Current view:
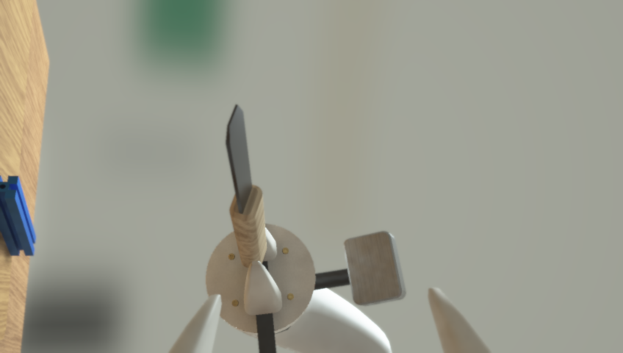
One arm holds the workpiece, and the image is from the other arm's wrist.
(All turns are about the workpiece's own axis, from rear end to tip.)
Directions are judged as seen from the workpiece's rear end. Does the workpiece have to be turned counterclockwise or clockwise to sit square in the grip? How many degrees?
23 deg clockwise

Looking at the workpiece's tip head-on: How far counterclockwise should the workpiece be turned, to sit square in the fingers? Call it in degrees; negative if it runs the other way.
23

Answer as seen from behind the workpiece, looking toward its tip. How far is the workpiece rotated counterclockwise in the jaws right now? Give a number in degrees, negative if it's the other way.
23

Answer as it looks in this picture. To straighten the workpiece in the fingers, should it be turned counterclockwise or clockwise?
counterclockwise
